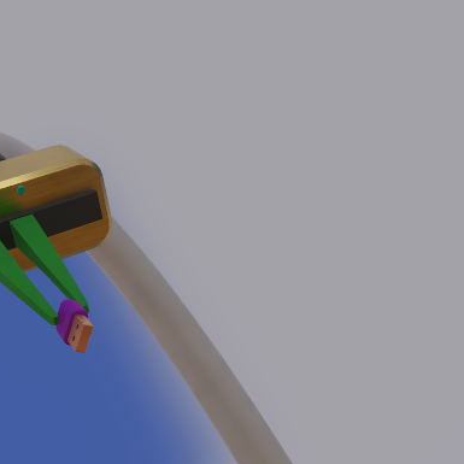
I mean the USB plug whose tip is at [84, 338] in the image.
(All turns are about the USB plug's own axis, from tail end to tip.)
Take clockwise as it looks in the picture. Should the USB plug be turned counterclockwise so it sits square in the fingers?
yes
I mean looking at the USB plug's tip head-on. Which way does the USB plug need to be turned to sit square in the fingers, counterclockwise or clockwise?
counterclockwise
